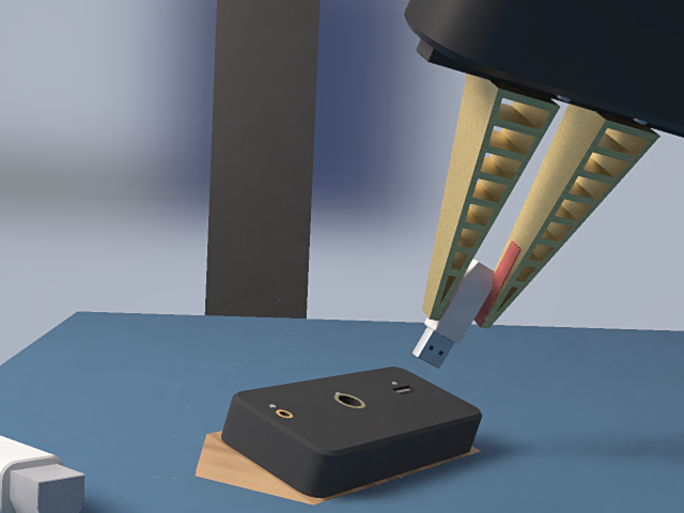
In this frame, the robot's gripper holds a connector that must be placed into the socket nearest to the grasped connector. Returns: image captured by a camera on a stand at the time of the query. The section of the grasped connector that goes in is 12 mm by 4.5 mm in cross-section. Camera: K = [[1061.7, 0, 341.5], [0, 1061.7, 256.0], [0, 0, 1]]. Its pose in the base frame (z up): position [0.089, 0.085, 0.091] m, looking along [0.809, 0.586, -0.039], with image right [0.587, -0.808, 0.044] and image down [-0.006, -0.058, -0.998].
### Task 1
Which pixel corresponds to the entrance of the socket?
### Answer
[405, 389]
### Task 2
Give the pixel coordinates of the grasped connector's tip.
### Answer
[425, 361]
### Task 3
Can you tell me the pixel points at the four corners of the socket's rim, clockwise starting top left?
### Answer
[391, 388], [409, 385], [419, 390], [401, 394]
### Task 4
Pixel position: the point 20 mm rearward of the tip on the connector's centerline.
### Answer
[452, 316]
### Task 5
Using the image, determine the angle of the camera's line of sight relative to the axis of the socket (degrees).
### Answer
72
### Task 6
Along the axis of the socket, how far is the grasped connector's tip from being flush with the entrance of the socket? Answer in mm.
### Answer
14.1 mm
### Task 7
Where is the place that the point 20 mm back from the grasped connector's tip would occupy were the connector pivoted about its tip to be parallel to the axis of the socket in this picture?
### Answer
[441, 312]
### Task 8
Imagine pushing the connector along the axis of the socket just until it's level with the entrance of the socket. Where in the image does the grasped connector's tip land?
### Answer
[414, 394]
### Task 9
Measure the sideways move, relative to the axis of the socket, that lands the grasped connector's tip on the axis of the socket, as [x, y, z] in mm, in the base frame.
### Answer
[0.0, 4.1, 1.3]
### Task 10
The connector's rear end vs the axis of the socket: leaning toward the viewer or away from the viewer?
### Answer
away
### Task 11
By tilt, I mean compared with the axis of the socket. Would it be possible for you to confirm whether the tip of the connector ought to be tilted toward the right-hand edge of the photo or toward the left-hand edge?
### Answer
It ought to be tilted toward the right-hand edge.
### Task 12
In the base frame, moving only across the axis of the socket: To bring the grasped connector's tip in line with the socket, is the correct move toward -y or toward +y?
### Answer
+y
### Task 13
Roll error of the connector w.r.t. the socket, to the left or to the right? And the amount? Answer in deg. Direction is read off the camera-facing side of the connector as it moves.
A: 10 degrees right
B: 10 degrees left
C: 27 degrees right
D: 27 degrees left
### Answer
D
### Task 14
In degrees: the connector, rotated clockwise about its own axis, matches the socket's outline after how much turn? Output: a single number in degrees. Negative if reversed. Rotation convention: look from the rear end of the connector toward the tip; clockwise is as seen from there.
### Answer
-27
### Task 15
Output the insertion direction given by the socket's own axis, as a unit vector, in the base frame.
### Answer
[0.00, 0.31, -0.95]
